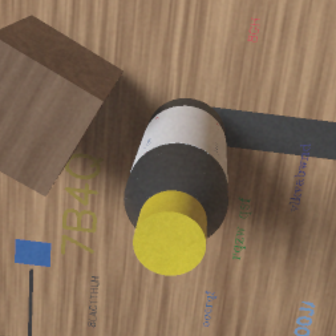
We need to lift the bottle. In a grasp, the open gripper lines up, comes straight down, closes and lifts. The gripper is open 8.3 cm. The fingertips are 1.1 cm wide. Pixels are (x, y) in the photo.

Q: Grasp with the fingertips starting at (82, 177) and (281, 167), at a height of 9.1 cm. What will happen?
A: It slips out as the fingers close.
